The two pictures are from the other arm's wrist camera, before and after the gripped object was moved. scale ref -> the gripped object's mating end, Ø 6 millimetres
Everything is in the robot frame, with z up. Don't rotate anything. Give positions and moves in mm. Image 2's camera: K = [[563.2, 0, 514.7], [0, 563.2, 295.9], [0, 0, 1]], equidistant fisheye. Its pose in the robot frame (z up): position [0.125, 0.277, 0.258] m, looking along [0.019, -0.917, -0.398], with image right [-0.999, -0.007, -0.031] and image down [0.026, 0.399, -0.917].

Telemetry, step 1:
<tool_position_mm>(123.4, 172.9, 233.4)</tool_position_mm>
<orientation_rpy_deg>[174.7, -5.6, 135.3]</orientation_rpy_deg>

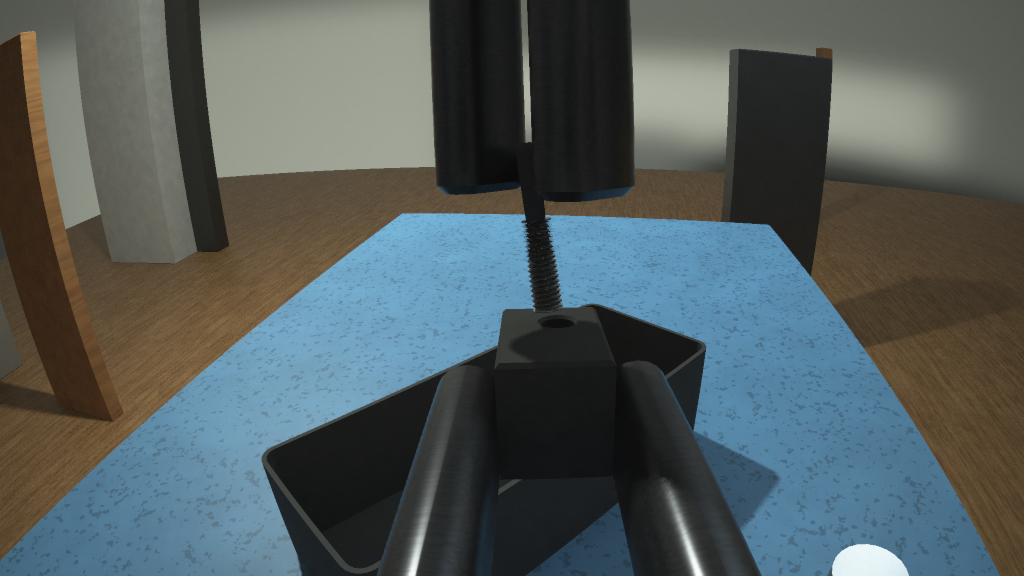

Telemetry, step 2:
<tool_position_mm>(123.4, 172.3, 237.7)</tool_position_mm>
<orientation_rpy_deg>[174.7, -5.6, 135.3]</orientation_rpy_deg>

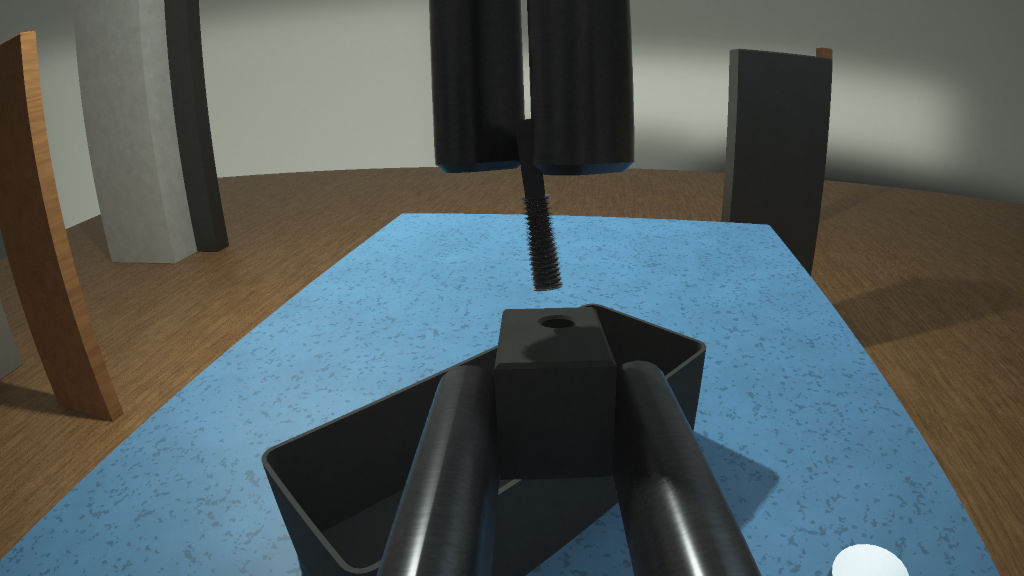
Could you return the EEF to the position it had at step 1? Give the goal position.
(123.4, 172.9, 233.4)

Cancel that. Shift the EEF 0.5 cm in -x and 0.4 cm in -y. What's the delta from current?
(-5.0, -4.0, 0.0)
